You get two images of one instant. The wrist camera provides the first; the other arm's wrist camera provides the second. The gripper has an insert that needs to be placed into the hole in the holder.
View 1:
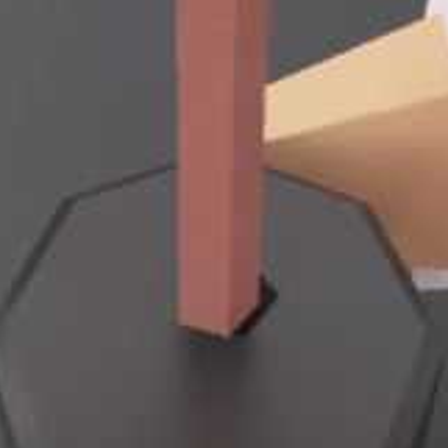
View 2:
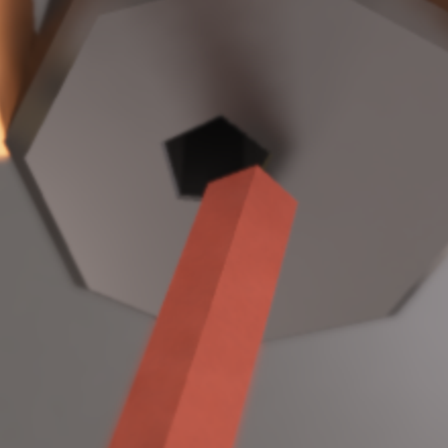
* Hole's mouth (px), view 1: x=229, y=292
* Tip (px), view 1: x=215, y=306
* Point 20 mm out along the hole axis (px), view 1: x=231, y=183
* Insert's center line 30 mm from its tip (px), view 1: x=217, y=85
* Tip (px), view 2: x=252, y=202
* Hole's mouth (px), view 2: x=215, y=164
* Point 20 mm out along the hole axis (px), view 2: x=208, y=303
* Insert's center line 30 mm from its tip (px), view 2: x=178, y=433
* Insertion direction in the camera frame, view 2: [0.00, -0.64, 0.77]
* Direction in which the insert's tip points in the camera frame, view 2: [0.18, -0.61, 0.77]
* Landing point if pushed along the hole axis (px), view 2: x=252, y=181
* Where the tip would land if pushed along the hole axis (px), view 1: x=214, y=323
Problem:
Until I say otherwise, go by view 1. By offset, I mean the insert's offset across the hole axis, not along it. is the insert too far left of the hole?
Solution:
yes
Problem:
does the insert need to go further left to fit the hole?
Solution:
no
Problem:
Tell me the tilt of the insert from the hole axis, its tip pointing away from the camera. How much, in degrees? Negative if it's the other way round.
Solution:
-10
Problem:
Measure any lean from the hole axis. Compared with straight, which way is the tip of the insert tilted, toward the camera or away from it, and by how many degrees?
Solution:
Toward the camera, 10°
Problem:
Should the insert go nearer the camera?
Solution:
No
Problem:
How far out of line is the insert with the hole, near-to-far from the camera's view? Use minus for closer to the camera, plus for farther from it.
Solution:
-3.7 mm
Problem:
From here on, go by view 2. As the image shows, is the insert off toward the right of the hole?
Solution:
Yes
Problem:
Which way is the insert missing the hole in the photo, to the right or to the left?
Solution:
It's missing it to the right.
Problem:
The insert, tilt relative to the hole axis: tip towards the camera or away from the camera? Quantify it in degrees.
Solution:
Away, 1 deg
